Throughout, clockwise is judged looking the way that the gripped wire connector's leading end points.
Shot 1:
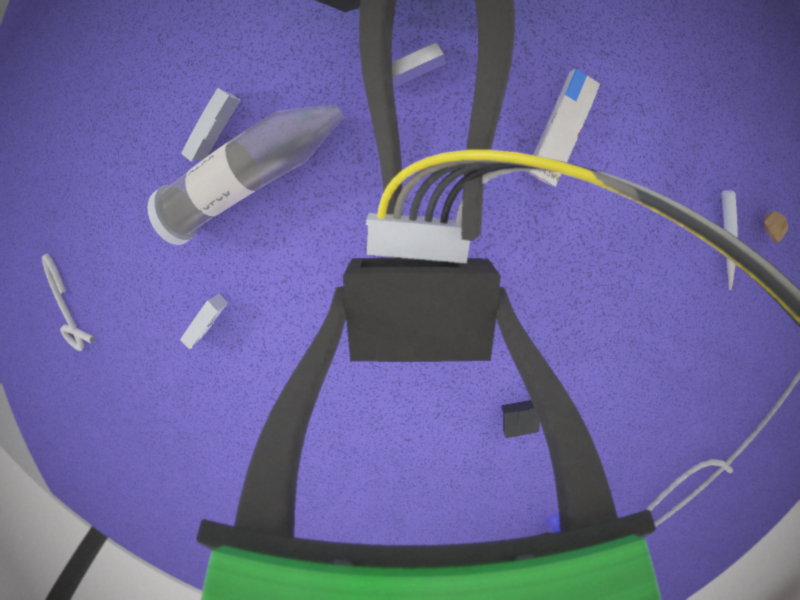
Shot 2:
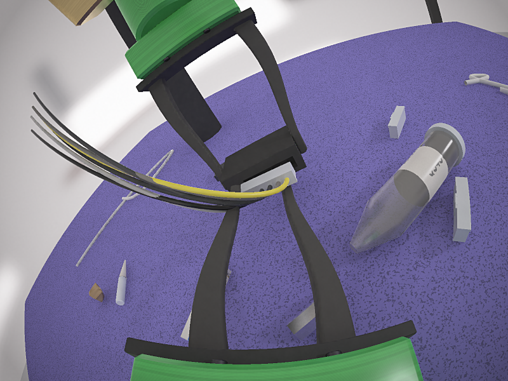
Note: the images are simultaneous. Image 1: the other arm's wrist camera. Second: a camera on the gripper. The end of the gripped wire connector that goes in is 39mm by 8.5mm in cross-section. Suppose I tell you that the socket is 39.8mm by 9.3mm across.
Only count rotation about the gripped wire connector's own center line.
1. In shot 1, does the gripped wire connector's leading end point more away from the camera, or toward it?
away

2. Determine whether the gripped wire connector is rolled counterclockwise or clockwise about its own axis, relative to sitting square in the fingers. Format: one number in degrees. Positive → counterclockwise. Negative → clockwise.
29

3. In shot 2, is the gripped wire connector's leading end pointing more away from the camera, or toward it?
away
